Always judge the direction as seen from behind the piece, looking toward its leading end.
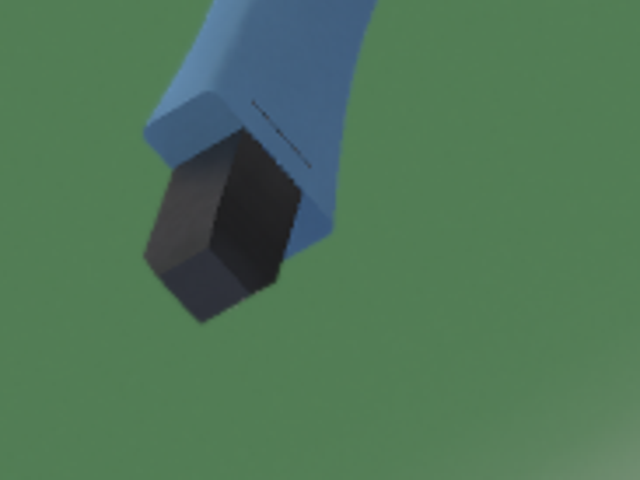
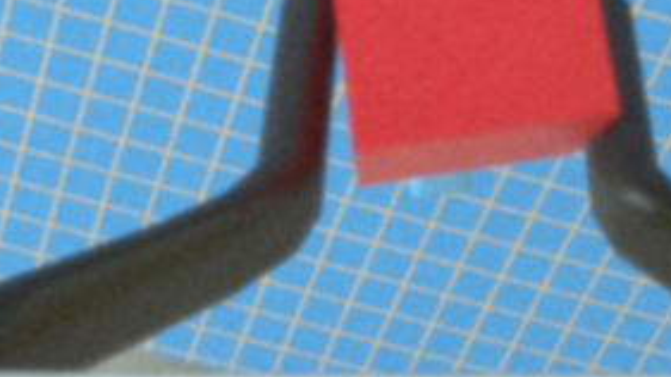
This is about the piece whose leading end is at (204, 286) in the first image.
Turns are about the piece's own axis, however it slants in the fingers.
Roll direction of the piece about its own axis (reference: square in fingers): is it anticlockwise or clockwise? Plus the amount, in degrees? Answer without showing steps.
Anticlockwise, 8.9°
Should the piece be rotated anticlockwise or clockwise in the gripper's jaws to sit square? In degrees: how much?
Clockwise, 8.9°
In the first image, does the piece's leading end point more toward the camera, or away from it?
Toward
